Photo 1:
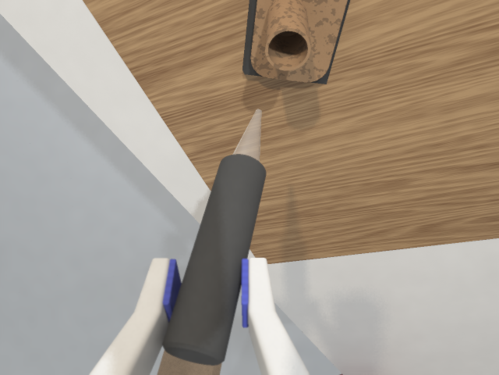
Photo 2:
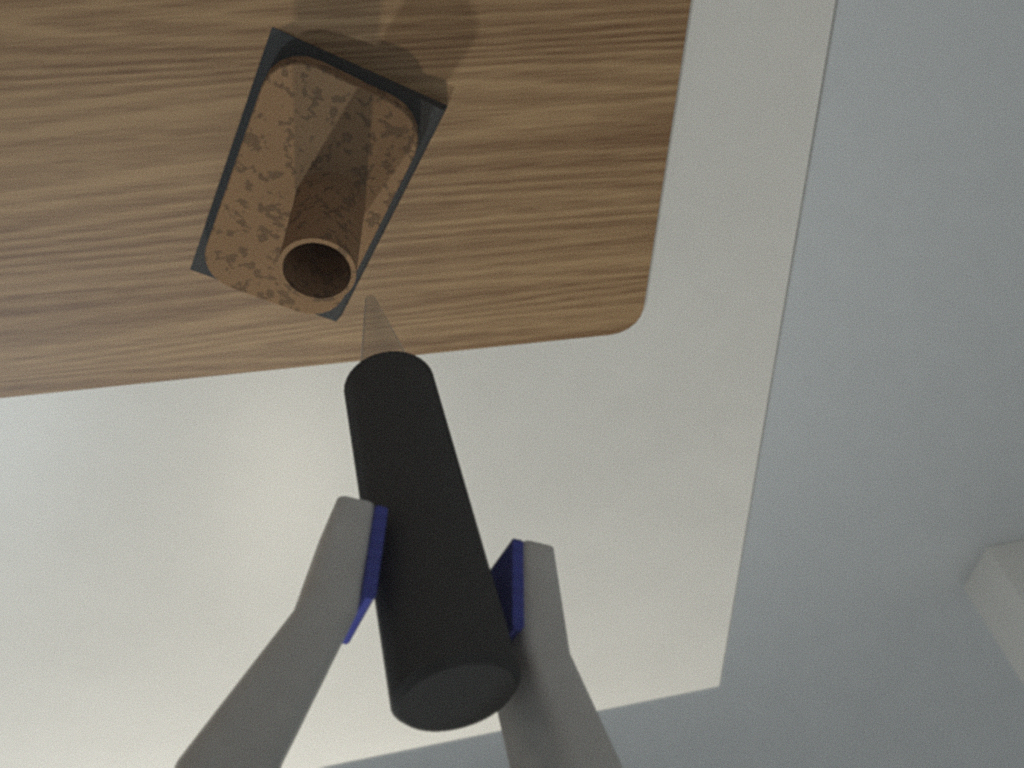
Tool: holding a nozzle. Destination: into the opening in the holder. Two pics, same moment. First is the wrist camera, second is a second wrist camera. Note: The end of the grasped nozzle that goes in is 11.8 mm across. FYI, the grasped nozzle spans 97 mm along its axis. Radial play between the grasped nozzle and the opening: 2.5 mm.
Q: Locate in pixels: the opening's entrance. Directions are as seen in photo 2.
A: (317, 271)
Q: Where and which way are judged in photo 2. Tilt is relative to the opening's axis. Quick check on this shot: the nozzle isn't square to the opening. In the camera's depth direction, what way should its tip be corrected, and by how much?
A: Toward the camera, 6.1°
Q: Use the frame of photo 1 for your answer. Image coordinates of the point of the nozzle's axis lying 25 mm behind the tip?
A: (246, 156)
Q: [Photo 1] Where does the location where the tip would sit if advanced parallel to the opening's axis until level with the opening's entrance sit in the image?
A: (260, 79)
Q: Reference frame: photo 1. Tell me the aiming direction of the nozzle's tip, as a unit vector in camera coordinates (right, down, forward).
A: [0.20, -0.79, 0.57]
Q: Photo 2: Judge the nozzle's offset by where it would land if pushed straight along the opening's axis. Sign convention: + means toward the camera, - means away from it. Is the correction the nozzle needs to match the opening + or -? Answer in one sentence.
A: The correction is -.
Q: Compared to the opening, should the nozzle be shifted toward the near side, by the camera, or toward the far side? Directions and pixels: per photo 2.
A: Toward the far side, 12.5 mm.
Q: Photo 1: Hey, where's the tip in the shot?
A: (258, 111)
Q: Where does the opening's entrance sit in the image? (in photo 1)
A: (287, 50)
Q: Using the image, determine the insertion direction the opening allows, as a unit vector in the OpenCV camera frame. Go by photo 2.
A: [-0.07, -0.68, 0.73]
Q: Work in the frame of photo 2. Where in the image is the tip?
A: (370, 299)
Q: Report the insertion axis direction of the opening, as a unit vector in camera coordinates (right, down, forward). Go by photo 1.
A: [0.05, -0.73, 0.68]
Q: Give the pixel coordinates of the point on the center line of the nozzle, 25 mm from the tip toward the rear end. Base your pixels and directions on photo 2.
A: (385, 367)
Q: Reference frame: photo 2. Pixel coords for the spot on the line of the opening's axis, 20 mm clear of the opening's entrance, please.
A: (307, 320)
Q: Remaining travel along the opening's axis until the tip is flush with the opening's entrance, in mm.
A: 24.4 mm
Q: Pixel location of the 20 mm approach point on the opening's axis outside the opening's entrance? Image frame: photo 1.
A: (288, 75)
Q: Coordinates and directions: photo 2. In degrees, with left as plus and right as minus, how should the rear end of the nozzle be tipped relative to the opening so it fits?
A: +9.4°
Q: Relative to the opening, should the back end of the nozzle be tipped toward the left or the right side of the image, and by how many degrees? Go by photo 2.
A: Toward the left side, 9.4 degrees
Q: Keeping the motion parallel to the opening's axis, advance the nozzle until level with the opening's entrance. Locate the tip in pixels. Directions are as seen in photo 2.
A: (376, 239)
